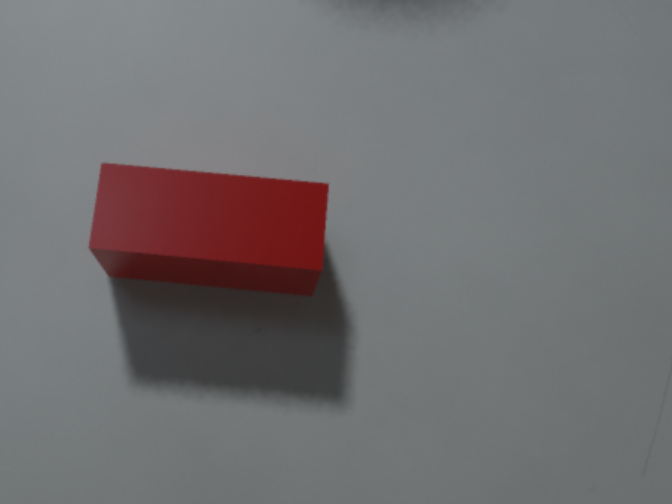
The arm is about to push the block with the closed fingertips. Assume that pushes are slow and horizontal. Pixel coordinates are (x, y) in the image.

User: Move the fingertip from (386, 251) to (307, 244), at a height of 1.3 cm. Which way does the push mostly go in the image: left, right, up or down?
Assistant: left

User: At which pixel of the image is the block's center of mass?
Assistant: (212, 232)

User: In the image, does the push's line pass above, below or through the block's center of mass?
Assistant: Through it

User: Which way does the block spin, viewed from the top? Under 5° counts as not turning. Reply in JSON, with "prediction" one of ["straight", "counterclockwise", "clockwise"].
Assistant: {"prediction": "straight"}
